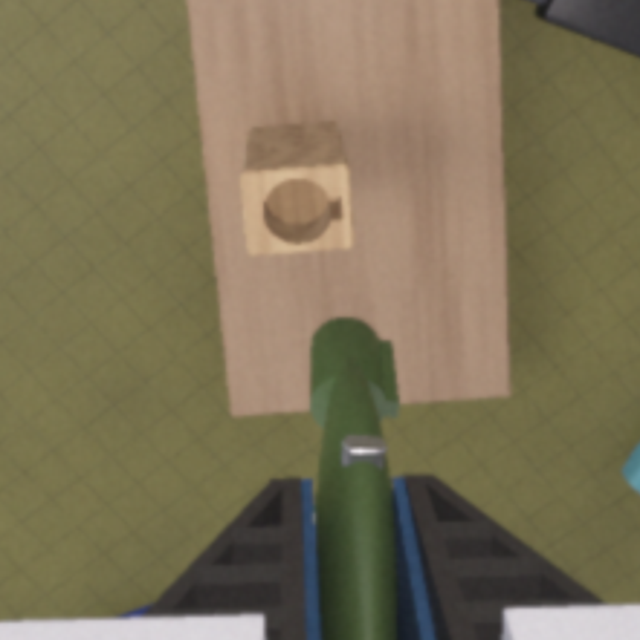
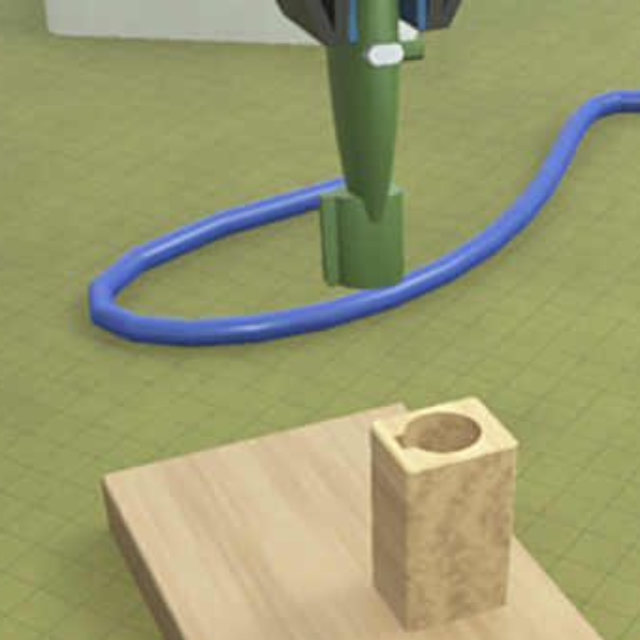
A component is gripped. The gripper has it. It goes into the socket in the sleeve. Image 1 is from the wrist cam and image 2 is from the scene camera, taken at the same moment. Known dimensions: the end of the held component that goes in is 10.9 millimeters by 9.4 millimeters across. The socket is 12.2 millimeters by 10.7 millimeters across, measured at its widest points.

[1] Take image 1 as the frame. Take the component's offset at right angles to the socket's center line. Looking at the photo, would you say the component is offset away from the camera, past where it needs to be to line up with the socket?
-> Yes
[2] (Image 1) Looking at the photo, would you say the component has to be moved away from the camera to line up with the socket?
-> No
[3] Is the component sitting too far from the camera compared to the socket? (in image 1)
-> Yes
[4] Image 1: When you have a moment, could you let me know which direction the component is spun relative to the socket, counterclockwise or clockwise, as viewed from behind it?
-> Clockwise
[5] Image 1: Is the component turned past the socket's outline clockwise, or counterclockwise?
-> clockwise
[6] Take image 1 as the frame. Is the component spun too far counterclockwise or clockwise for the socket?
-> Clockwise
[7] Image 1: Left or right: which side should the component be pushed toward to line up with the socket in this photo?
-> left
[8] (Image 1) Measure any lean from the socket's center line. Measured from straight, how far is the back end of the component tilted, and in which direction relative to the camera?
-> 10°, away from the camera
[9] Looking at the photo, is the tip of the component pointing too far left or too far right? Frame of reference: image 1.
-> It's pointing too far right.
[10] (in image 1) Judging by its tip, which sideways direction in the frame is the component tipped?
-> Right
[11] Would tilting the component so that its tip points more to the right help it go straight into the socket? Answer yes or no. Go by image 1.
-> no
